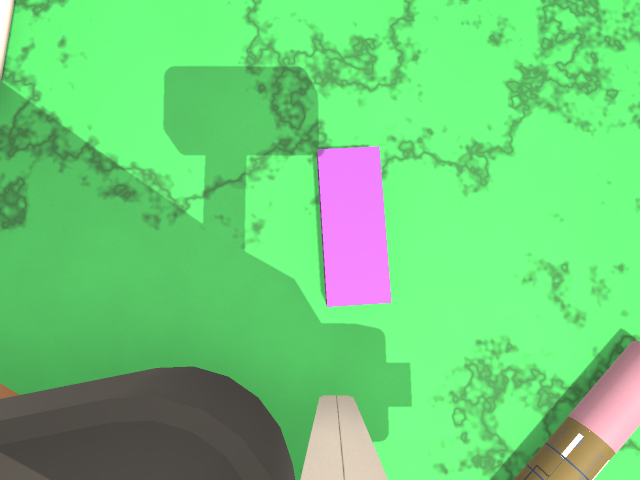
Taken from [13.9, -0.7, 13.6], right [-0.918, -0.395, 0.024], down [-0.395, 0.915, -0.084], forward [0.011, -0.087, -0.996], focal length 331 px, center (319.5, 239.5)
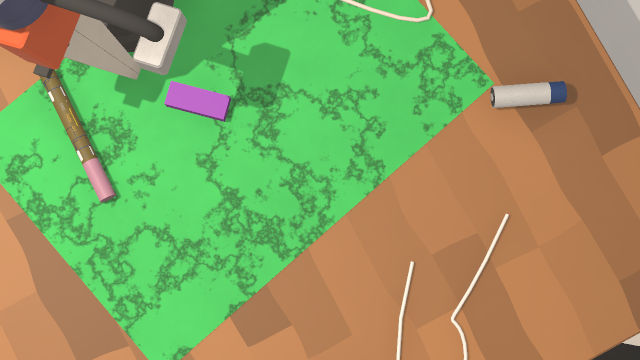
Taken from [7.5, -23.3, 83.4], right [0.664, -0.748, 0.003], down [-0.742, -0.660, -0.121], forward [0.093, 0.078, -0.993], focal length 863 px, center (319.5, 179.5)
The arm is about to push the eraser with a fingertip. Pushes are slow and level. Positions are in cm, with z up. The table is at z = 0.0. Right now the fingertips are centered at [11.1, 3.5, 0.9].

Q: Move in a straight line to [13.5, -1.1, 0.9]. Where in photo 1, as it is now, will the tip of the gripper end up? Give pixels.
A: [326, 261]

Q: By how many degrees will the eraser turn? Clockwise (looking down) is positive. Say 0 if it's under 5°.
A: 9

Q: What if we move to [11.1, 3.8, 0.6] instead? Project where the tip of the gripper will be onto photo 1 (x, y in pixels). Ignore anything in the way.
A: [332, 406]

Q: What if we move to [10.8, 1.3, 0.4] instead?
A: [364, 347]

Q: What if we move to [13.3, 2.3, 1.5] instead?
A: [293, 352]
